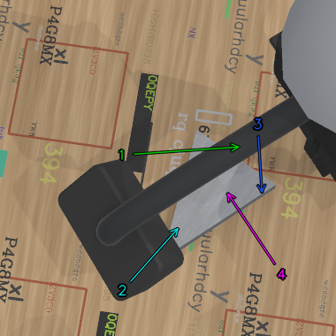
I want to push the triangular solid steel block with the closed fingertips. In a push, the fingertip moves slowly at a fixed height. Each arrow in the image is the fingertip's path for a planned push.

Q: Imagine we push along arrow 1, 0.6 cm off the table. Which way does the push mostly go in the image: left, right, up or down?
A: right

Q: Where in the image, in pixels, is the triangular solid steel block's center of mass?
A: (211, 192)

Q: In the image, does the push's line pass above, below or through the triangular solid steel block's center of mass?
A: Above it

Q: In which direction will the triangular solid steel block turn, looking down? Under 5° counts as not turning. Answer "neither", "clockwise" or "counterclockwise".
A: clockwise
